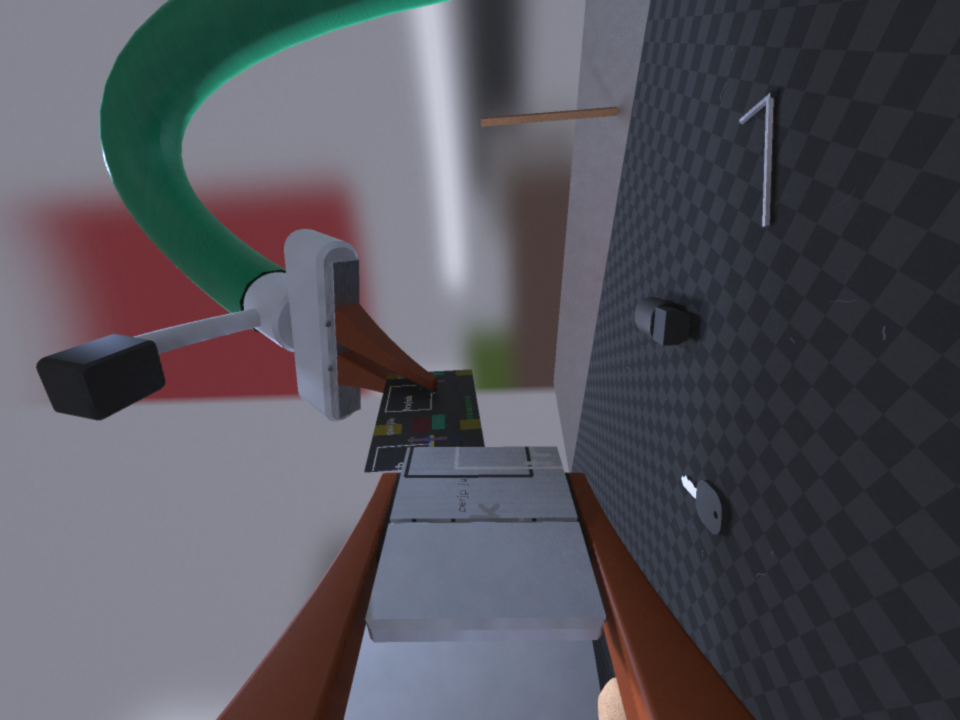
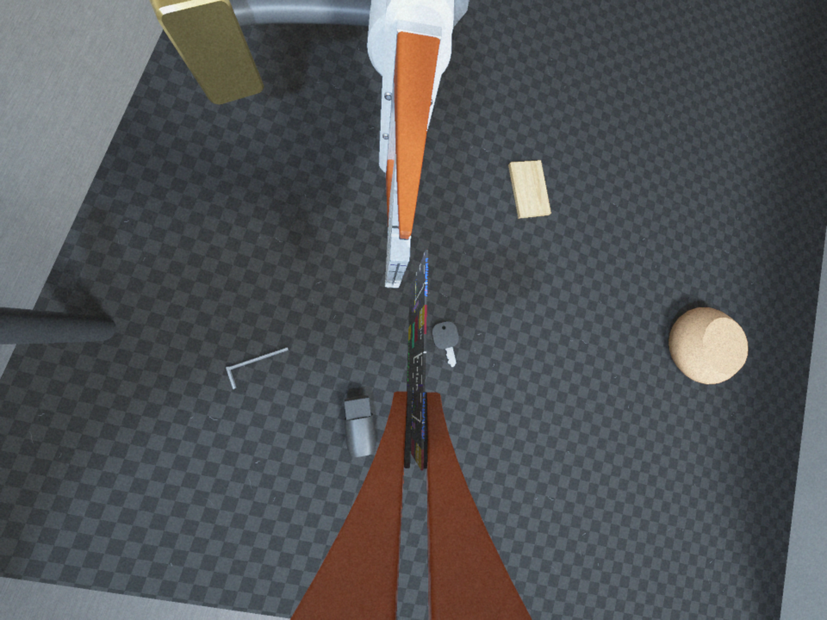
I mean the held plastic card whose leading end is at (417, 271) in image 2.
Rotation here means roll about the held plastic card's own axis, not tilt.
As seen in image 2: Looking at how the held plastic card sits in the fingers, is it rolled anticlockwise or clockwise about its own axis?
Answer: Clockwise
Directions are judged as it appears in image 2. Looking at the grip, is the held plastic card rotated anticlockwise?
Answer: No
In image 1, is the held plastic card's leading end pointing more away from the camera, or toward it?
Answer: Toward
